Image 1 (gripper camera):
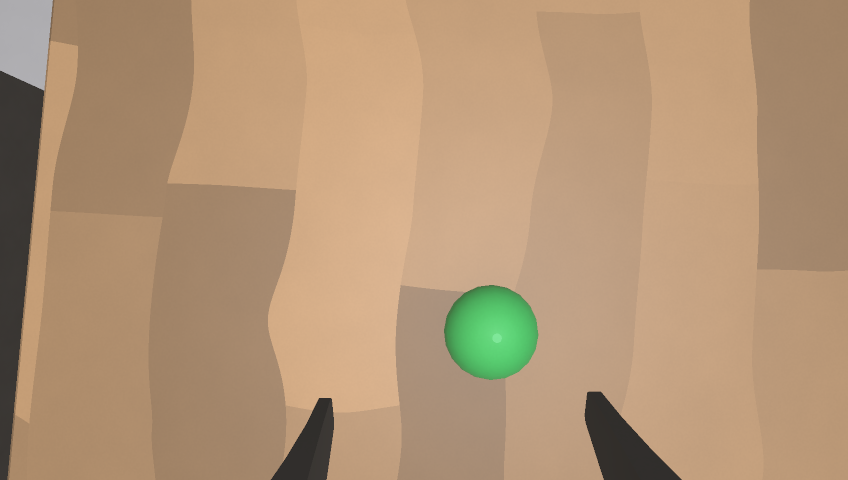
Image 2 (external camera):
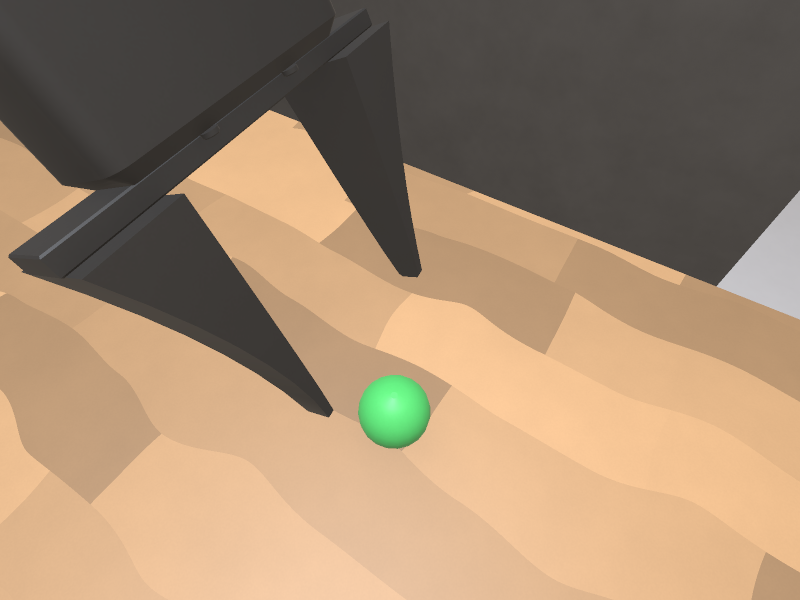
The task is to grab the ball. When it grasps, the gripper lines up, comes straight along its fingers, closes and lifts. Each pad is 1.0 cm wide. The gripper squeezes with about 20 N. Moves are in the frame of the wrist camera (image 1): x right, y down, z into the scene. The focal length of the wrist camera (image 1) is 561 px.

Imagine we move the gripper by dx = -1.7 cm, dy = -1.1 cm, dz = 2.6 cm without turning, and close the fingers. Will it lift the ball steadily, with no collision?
No.

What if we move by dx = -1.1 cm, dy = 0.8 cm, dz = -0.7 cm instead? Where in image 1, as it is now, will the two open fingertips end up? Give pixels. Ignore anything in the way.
(289, 449) and (554, 442)
